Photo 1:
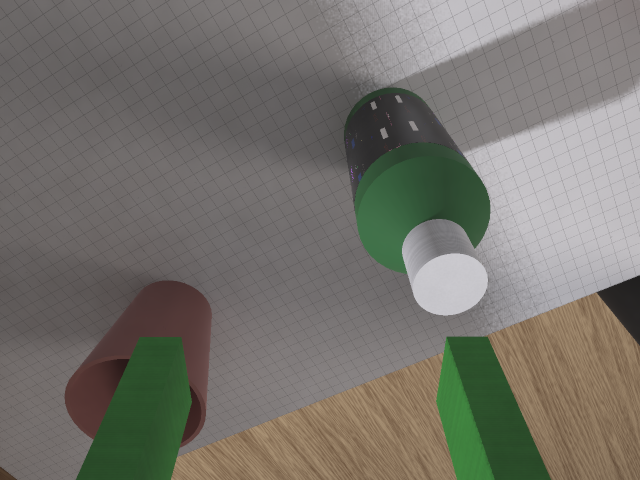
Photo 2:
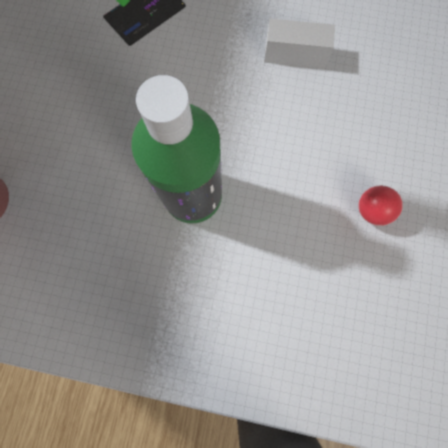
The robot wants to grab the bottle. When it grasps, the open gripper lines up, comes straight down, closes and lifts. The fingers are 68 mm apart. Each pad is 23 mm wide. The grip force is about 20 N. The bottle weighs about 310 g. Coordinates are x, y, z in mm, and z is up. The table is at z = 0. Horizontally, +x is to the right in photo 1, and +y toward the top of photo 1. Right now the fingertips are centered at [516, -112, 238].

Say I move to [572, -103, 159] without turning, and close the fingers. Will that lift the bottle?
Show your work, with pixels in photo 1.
Open fingertips: [371, 209] and [544, 209]
Their height above the table: 159 mm
Way in: clear.
The fingers overlap it by 22 mm from their tips.
They only catch its edge, so the first finger pushes it aside.
Answer: No.

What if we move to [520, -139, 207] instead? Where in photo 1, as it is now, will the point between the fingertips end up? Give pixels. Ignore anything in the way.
[327, 363]

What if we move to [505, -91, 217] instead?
[274, 260]
